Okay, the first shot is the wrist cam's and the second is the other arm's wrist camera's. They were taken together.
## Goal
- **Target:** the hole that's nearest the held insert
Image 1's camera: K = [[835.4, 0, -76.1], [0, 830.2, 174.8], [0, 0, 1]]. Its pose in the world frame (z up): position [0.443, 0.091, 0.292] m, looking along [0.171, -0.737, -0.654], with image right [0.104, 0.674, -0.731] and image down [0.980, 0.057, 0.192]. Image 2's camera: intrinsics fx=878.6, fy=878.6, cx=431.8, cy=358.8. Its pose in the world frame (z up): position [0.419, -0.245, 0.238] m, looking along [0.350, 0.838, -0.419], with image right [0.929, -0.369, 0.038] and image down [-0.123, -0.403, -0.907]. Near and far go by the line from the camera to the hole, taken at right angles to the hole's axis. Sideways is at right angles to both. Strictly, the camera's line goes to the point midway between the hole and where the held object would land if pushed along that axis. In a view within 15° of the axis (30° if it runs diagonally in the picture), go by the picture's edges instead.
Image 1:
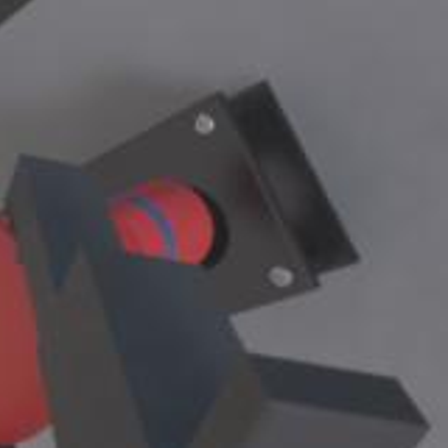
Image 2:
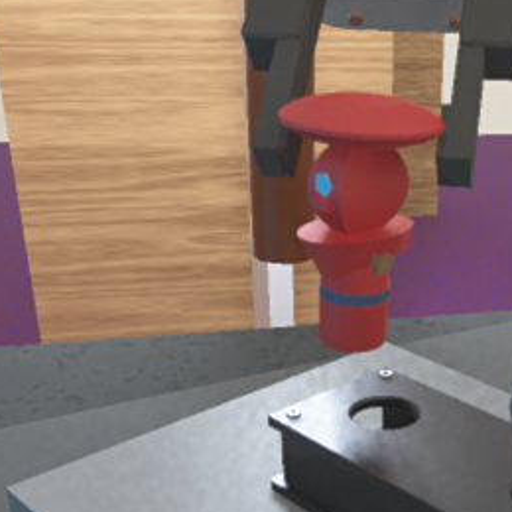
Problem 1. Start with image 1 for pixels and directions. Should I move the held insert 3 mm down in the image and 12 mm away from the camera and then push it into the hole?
Yes. It's already straight, so go ahead.
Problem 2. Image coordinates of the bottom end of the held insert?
(172, 223)
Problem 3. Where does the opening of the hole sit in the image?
(186, 228)
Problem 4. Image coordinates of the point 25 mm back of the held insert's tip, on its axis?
(105, 254)
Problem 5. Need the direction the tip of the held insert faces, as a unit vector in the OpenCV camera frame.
[0.74, -0.23, 0.63]
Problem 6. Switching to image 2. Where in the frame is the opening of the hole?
(384, 412)
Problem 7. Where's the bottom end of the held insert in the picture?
(352, 339)
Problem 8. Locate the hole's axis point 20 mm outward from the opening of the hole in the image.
(385, 353)
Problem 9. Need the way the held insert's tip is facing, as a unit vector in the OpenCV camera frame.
[-0.08, 0.90, 0.42]
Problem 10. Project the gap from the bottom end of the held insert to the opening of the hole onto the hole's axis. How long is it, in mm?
22 mm
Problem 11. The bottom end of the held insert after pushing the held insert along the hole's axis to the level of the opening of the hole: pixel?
(352, 402)
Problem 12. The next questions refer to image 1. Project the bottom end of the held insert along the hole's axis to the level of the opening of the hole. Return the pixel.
(220, 202)
